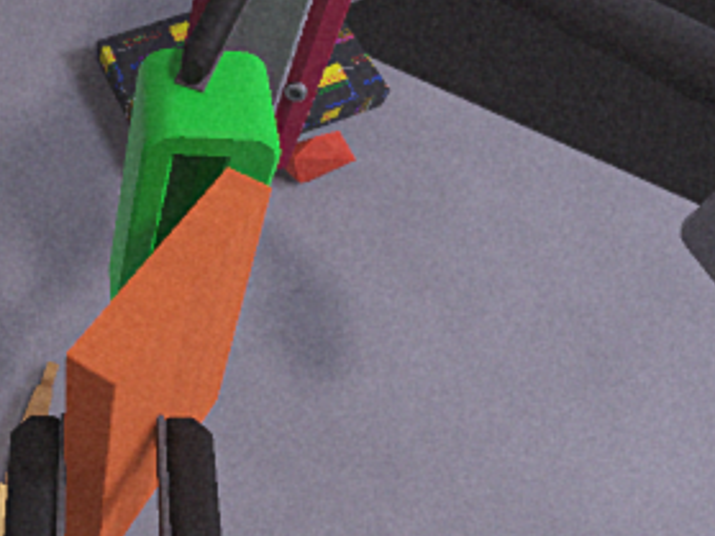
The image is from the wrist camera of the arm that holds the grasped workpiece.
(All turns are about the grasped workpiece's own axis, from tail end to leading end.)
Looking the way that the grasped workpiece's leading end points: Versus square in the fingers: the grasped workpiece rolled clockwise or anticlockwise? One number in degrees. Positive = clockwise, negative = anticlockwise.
2

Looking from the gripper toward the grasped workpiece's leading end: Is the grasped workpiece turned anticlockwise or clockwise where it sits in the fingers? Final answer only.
Clockwise
